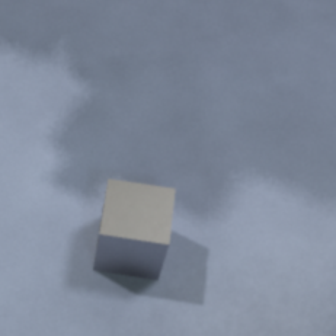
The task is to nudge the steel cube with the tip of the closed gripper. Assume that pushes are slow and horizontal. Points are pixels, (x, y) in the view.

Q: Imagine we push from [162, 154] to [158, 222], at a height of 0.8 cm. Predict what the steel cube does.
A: It slides, and turns clockwise by about 25° (seen from above).
